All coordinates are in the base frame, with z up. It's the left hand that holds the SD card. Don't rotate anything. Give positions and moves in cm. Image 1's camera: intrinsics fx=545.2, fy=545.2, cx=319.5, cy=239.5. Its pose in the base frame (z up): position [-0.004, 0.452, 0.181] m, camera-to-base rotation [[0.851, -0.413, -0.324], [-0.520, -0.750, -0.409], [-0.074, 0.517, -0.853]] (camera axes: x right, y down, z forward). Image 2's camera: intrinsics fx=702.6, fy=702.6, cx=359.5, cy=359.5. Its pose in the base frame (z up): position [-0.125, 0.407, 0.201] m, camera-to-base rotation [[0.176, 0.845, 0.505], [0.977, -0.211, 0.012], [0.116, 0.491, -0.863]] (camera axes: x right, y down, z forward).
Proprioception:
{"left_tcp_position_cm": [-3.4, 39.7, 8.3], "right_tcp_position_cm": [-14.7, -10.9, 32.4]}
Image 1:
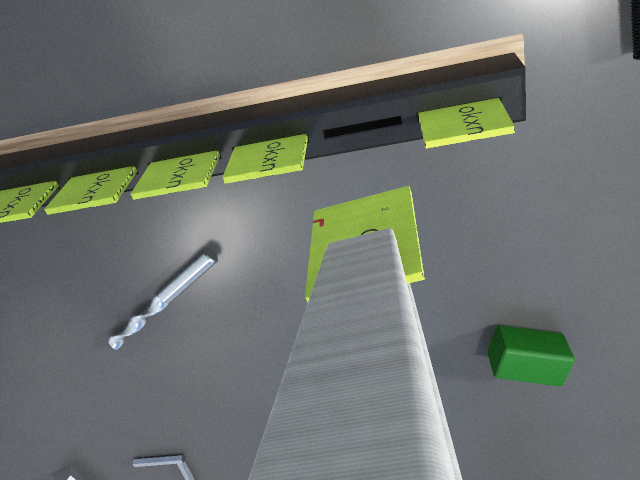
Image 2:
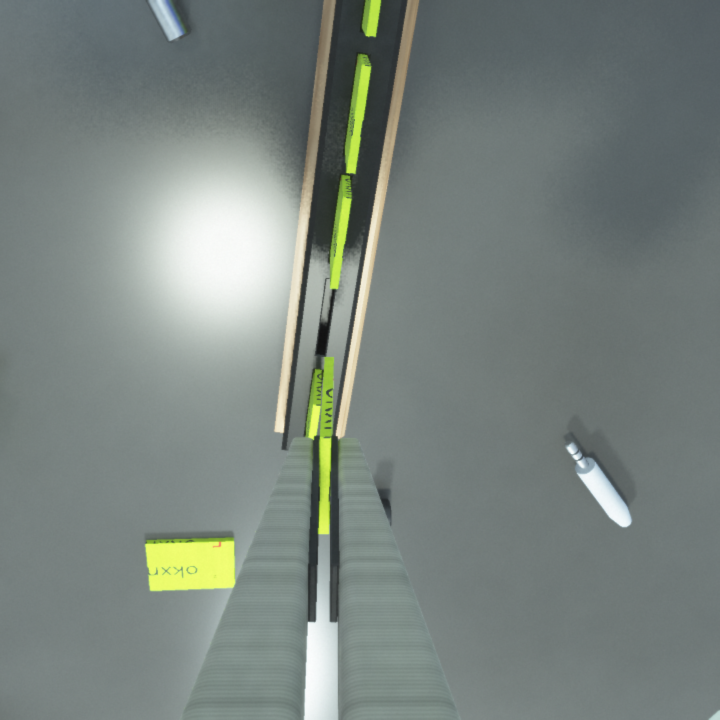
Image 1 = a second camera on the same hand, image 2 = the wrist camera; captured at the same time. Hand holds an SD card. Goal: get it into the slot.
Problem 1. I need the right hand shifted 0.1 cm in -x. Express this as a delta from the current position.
[-0.1, 0.0, 0.0]

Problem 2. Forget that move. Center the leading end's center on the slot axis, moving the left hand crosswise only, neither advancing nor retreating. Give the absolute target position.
[-3.4, 39.6, 8.3]
